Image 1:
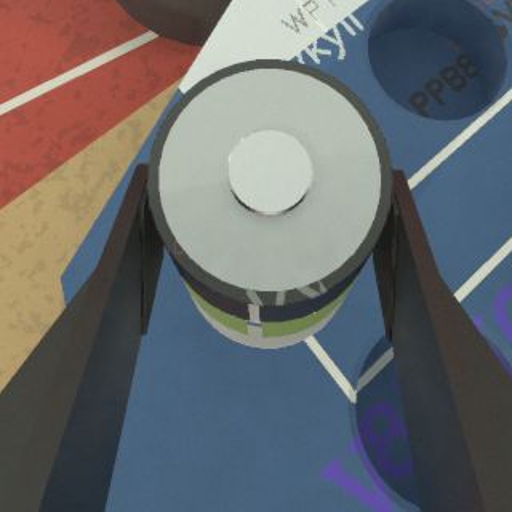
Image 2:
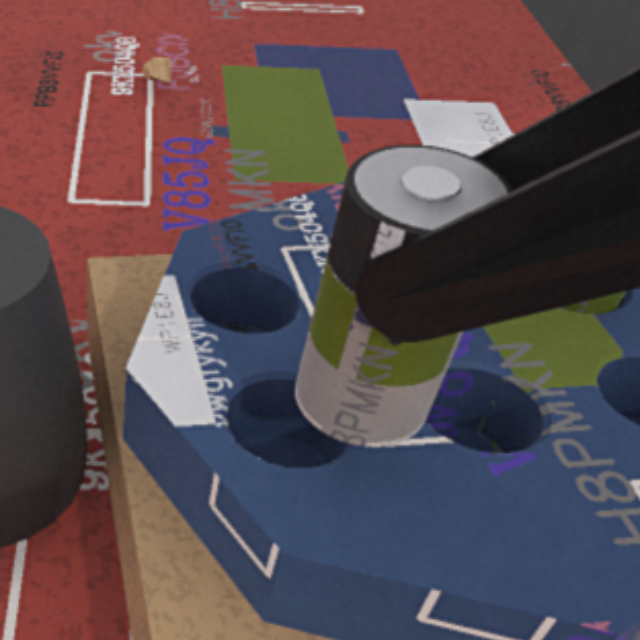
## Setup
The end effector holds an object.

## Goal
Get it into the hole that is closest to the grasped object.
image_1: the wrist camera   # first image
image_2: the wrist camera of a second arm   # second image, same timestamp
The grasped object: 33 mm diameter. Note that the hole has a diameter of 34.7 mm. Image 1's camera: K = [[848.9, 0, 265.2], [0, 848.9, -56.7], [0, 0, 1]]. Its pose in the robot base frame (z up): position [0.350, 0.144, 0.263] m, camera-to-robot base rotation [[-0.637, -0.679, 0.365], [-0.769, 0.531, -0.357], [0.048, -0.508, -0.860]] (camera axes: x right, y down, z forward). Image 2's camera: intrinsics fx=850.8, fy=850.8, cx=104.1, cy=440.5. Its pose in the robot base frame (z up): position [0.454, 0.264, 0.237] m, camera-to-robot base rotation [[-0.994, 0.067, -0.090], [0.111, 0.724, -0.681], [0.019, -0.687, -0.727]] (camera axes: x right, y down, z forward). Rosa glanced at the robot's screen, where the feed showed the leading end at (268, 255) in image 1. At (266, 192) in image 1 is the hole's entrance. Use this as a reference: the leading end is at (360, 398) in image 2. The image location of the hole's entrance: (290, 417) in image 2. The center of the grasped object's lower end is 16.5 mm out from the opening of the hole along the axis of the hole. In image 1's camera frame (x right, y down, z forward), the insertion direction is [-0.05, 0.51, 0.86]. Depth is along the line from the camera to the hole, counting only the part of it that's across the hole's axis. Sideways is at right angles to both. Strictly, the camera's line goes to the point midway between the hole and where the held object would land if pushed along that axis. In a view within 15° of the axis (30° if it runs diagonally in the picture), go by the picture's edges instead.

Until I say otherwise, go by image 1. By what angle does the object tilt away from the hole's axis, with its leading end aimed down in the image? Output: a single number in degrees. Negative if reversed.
-1
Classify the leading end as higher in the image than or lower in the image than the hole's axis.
Lower
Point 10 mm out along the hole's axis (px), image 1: (269, 180)
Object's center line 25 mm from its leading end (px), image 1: (268, 228)
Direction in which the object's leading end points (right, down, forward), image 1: [0.00, 0.50, 0.87]
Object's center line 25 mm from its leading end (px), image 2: (385, 323)
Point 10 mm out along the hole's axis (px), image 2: (296, 390)
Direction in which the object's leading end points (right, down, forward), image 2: [0.00, 0.65, 0.76]
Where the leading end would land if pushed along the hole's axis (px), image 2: (345, 442)
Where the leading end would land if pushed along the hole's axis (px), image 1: (264, 270)
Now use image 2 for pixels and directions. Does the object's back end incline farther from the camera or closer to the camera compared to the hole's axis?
Closer
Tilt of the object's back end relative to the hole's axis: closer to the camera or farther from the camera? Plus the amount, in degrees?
3° closer
